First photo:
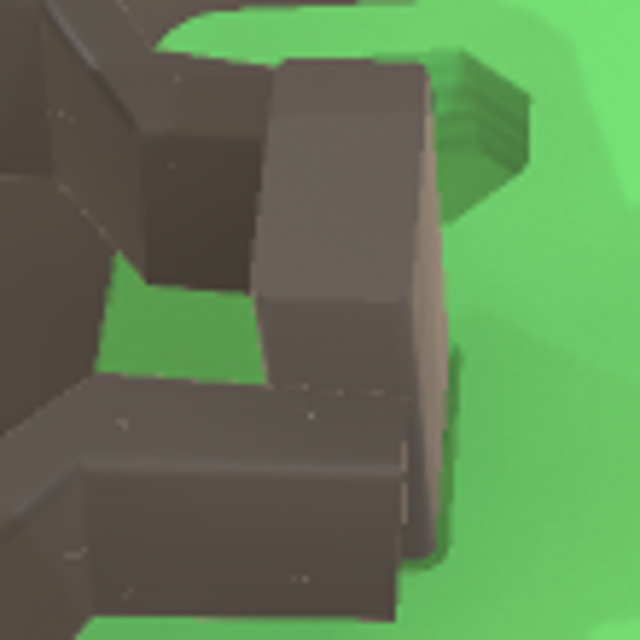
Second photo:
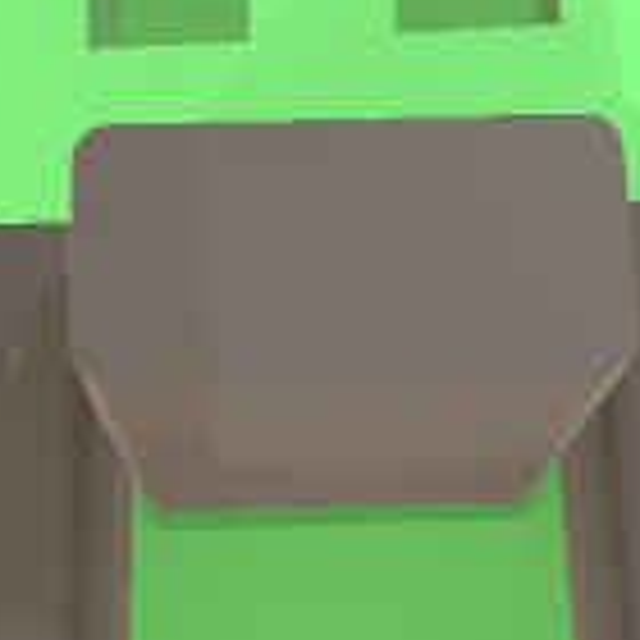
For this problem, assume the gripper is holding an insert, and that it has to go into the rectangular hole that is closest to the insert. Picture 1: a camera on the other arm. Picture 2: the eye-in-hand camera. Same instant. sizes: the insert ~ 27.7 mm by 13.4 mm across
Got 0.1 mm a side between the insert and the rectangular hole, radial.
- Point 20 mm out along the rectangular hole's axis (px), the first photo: (337,309)
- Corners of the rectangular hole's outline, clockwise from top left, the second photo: (142,328), (528,312), (540,502), (145,517)
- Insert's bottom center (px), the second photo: (336,411)
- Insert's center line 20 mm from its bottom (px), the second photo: (343,336)
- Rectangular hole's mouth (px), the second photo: (338,414)

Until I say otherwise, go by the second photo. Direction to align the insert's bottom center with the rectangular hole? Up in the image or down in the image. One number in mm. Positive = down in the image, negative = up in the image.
0.0

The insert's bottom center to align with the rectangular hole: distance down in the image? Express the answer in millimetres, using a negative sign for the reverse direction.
0.0
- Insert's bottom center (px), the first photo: (372,442)

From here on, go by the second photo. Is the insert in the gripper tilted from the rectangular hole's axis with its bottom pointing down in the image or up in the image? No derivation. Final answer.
Down

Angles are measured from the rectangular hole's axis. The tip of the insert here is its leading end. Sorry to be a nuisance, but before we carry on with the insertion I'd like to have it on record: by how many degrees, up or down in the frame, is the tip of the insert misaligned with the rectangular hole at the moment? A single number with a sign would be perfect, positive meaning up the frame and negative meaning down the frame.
-6°
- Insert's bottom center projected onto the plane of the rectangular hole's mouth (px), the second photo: (337,414)
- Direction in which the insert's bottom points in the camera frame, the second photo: [0.01, 0.30, 0.95]
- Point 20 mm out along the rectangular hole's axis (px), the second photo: (328,375)

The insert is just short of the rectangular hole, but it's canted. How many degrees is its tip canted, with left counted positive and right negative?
+3°
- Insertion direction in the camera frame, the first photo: [0.04, 0.58, 0.81]
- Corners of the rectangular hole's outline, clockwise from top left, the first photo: (316,350), (452,343), (437,563), (293,569)
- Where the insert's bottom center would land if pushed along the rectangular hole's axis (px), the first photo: (375,452)

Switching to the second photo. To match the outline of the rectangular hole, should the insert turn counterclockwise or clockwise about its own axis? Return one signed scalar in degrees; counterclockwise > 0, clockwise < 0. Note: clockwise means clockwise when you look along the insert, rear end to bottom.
0

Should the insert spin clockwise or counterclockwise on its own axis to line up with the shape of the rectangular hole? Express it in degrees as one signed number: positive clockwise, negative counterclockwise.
0
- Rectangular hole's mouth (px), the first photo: (375,453)

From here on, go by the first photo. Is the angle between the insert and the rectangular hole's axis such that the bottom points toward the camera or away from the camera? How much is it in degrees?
5° away

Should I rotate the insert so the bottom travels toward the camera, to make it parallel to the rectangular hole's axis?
Yes
